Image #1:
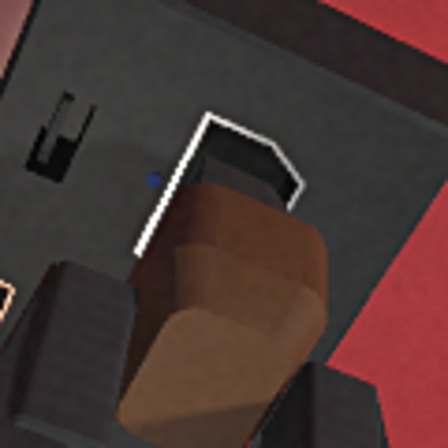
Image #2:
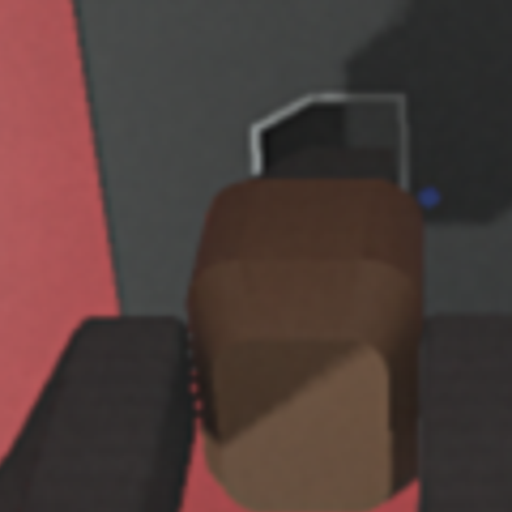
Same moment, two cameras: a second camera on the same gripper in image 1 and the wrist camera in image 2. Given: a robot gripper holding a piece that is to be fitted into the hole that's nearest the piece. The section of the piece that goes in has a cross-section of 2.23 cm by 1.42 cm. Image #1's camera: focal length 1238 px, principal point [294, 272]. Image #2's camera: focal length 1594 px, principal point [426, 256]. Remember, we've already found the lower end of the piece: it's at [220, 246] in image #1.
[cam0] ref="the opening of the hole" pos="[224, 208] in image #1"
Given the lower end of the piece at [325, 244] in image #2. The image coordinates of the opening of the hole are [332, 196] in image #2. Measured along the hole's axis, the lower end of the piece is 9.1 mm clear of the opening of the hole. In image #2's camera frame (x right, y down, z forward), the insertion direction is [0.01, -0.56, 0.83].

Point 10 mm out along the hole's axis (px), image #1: [219, 249]
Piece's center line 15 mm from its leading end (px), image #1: [212, 316]
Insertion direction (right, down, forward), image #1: [0.01, -0.56, 0.83]
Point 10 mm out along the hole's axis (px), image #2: [326, 249]
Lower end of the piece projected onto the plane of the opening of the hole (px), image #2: [331, 196]
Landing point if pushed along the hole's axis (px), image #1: [224, 209]
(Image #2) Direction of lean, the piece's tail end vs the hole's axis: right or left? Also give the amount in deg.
0.0°
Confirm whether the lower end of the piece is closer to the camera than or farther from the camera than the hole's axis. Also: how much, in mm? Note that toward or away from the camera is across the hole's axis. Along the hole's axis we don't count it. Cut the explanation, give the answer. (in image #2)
0.0 mm
